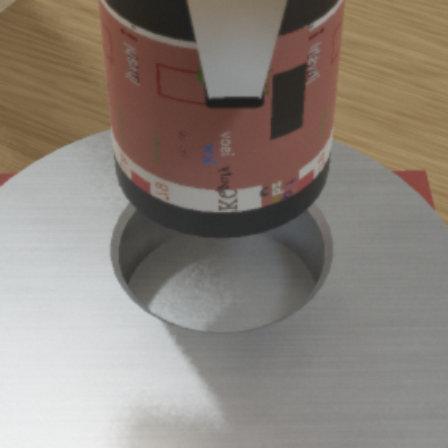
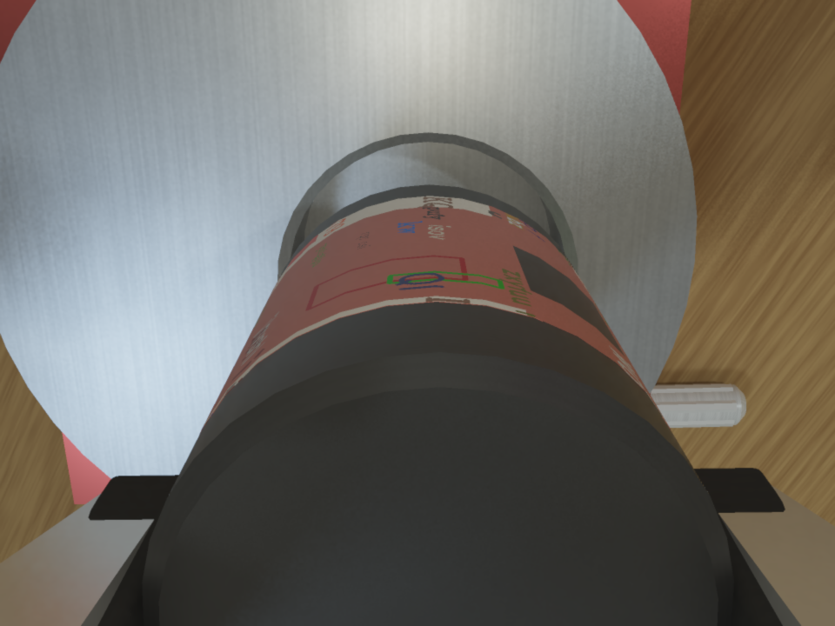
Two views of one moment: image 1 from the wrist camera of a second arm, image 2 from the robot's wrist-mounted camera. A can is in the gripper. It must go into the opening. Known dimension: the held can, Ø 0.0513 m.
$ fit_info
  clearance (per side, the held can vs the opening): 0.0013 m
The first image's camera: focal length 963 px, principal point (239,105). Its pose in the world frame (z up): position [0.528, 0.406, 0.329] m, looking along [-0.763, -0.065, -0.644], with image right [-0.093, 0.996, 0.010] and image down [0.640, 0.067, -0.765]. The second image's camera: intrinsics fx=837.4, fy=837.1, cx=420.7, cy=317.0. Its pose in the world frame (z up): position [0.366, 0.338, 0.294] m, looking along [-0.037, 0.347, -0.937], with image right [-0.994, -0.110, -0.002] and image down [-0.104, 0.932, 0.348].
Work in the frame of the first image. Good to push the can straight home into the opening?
Yes. It's lined up and straight, so push it straight in.
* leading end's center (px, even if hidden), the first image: (222,164)
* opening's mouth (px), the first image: (221,242)
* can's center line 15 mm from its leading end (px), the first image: (222,117)
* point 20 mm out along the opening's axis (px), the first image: (221,187)
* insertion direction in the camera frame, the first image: [-0.01, 0.77, 0.64]
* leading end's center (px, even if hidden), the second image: (428,339)
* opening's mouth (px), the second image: (427,285)
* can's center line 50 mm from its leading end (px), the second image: (434,516)
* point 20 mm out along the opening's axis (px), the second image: (428,321)
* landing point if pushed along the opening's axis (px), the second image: (427,285)
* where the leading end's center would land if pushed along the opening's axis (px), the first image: (222,242)
